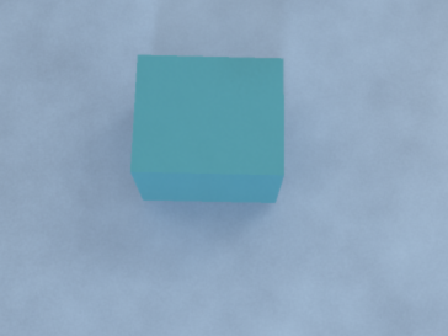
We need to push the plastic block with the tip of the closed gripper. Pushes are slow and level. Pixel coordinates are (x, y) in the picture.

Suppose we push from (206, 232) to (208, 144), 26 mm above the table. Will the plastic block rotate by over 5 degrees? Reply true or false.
false
